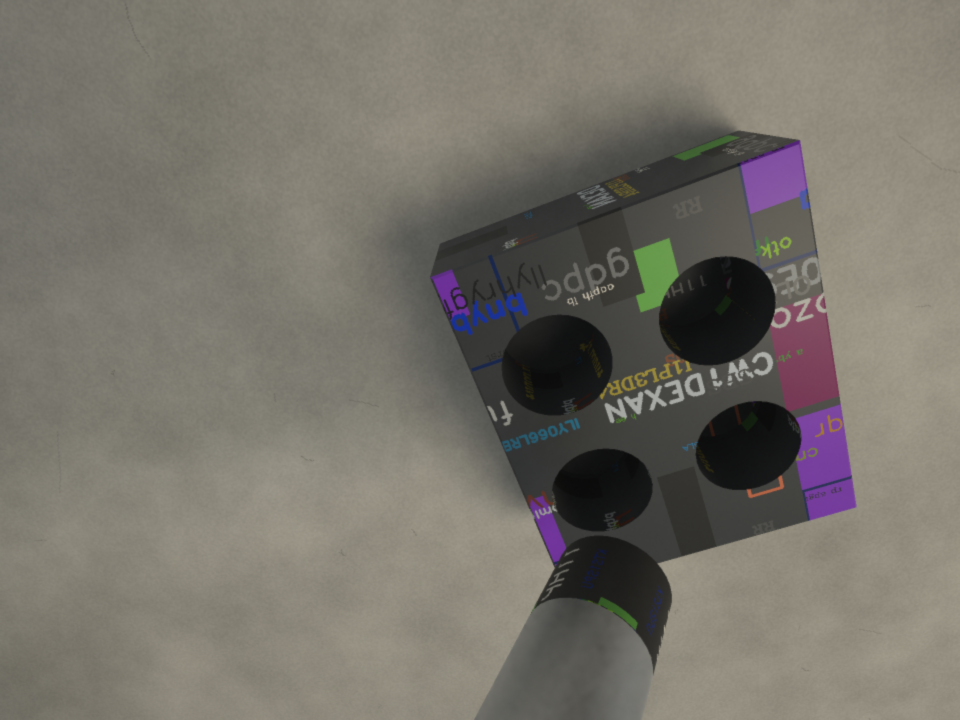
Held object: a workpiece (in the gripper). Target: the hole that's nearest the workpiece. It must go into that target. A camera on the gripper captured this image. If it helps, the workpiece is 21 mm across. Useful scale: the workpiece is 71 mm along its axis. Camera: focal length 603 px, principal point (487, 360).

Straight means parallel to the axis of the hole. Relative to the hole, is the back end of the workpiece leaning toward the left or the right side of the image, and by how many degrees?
Toward the left side, 24 degrees

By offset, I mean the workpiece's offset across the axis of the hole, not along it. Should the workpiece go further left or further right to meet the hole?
right

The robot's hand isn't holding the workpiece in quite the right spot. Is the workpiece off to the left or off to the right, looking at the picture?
It's off to the left.

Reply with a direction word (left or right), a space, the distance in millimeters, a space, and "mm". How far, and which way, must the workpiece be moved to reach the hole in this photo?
right 2.7 mm

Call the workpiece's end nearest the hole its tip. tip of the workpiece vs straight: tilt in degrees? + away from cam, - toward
+10°

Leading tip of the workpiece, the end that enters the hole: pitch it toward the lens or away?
Toward the lens

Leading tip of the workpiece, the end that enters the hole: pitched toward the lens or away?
Away
